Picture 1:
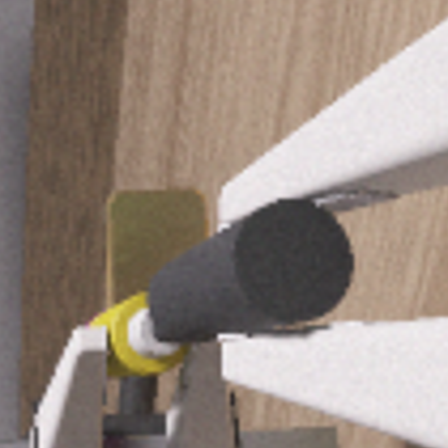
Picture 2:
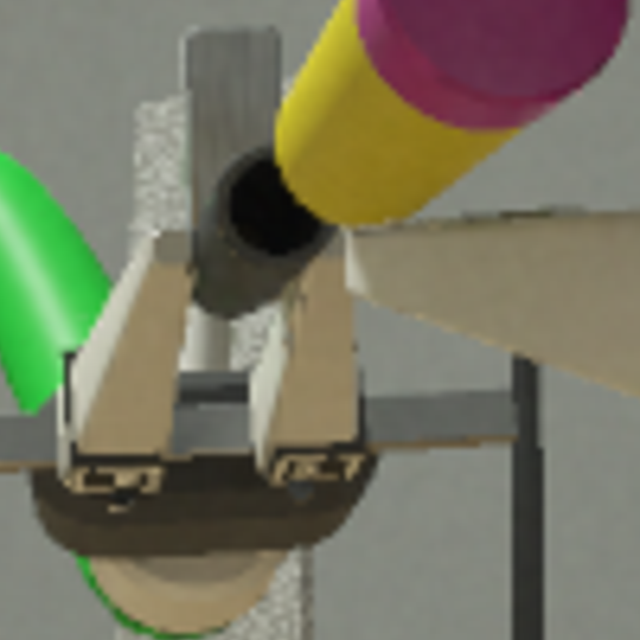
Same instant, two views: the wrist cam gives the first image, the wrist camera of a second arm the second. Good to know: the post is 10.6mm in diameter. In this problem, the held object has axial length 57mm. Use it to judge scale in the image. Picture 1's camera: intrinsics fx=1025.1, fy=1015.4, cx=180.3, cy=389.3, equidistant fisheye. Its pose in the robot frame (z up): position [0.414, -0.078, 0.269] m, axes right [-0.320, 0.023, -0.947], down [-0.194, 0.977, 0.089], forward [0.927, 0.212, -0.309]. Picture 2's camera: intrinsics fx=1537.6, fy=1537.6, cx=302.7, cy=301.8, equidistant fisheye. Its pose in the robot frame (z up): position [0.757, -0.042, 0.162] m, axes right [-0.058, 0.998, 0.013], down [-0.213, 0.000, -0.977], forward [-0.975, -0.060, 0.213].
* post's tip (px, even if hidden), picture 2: [329, 181]
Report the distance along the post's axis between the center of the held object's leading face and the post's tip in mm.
Can't tell exactly from this far: probably 1 to 19 mm. A closer look would settle it.
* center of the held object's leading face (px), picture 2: [277, 205]
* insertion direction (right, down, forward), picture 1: [-0.22, 0.00, 0.98]
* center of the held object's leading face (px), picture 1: [189, 301]
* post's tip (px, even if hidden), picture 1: [172, 327]
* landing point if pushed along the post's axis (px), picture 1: [171, 308]
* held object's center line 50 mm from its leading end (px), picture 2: [234, 263]
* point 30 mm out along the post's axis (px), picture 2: [290, 226]
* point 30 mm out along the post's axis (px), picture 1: [211, 315]
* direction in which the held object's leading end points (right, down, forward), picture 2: [0.15, -0.11, -0.98]
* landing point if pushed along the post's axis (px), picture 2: [296, 181]
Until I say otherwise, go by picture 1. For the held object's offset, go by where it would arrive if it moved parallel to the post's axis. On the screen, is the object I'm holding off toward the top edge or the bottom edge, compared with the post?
top
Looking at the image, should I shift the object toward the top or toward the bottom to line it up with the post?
Shift it toward the bottom of the image.
